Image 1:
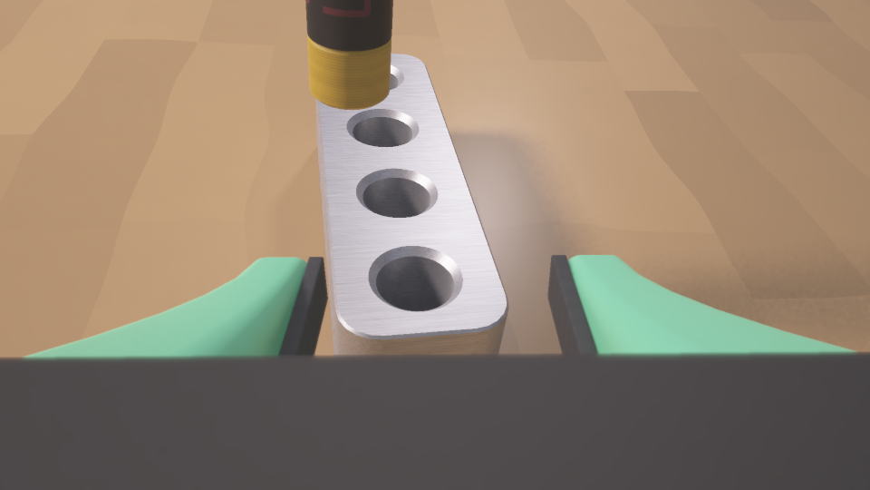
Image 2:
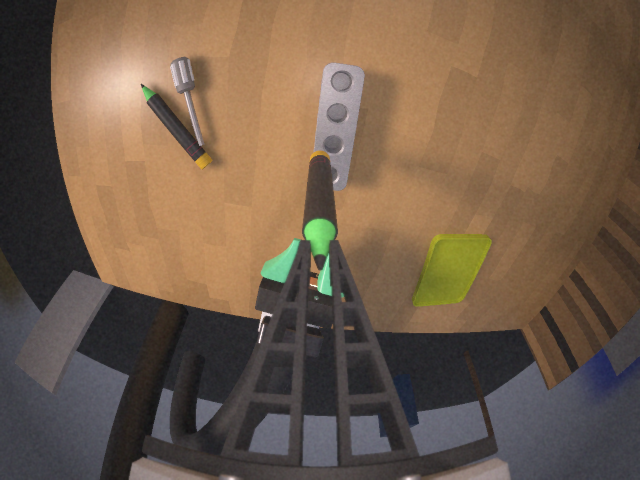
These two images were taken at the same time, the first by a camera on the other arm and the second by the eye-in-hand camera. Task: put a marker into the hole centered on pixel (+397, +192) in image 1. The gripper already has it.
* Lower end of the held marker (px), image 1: [349, 92]
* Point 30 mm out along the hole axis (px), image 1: [402, 95]
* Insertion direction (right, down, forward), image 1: [-0.08, 0.75, 0.65]
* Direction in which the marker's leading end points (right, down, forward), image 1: [-0.08, 0.75, 0.65]
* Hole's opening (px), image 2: [333, 145]
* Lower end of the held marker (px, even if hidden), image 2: [320, 159]
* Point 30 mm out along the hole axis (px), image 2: [335, 153]
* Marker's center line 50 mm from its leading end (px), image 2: [320, 180]
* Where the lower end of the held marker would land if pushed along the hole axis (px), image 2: [320, 149]
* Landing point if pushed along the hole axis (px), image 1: [350, 207]

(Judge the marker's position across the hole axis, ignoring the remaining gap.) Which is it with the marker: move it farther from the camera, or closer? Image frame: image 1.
Move it farther from the camera, 8 mm.

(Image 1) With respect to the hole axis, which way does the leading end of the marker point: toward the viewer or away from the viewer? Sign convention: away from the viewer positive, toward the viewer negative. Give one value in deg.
0.0
